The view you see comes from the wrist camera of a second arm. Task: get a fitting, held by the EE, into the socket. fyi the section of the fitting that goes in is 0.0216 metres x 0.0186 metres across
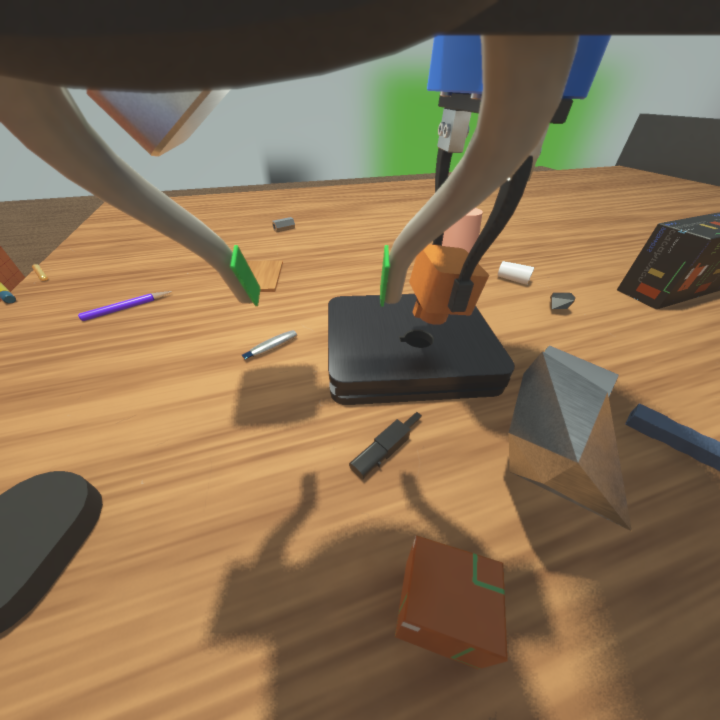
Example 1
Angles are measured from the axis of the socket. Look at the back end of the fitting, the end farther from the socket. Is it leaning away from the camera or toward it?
Away
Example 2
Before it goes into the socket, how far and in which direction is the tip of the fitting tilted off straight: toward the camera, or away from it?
3° toward the camera
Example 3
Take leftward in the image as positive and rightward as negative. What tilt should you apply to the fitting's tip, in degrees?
-8°
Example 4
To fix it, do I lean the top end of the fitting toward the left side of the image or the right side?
Left side
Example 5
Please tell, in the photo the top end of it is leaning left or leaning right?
right
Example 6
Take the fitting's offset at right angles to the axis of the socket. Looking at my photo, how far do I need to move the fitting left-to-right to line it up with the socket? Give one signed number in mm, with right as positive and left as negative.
-5.7 mm
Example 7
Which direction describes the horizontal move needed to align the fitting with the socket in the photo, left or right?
Left
